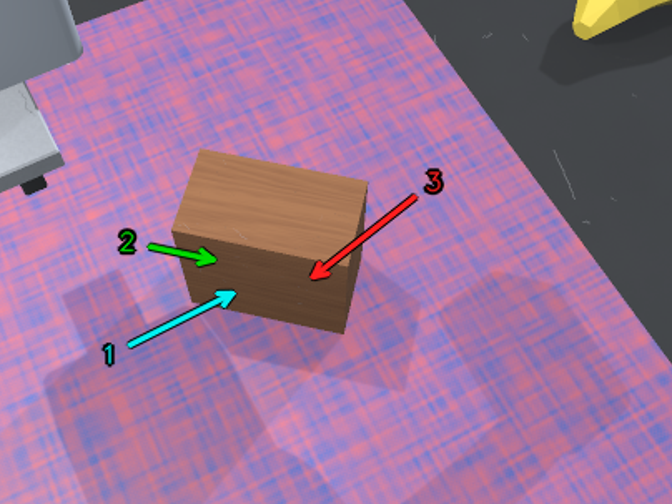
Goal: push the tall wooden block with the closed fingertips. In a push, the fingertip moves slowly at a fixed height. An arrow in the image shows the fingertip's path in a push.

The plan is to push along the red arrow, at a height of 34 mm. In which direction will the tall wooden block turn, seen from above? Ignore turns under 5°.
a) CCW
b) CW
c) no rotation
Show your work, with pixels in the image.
The push goes from [414, 197] to [313, 276].
In the image, it goes mostly left.
The center of mass is at [274, 245]. Projected to the push's height, it's at [274, 240].
The push's line passes below the center of mass.
Pushing left, below the center of mass, turns it clockwise.
Answer: b
